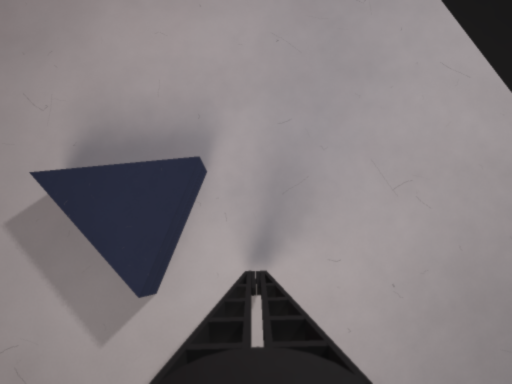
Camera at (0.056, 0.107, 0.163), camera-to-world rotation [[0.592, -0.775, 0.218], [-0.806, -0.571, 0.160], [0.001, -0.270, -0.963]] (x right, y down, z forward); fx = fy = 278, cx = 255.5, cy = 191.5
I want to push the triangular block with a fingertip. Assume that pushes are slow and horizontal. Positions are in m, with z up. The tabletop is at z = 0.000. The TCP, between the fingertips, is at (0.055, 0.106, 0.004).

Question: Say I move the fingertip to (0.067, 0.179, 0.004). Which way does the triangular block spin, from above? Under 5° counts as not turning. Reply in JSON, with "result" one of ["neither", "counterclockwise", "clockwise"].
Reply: {"result": "counterclockwise"}
